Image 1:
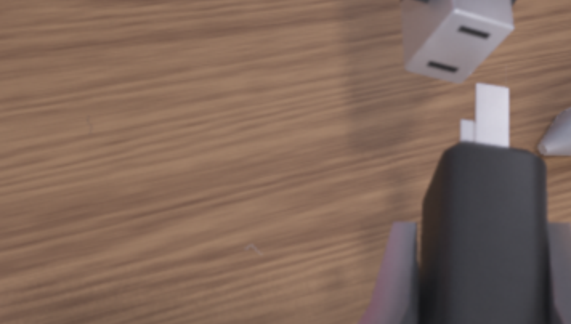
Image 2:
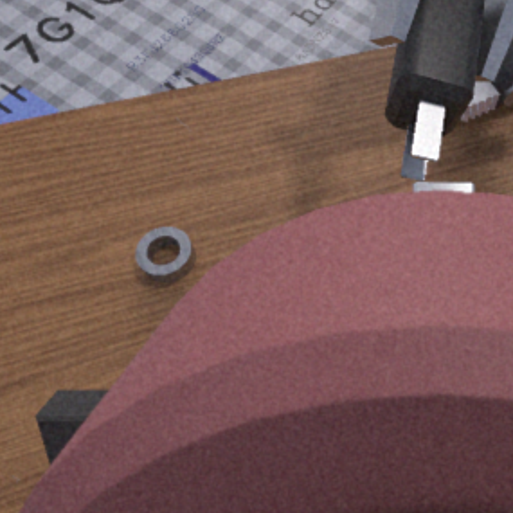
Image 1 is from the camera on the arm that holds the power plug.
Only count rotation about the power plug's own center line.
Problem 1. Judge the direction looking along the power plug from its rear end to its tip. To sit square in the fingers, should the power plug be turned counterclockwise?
Yes
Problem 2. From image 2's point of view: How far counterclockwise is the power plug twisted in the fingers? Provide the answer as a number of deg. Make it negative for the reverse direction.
14.4
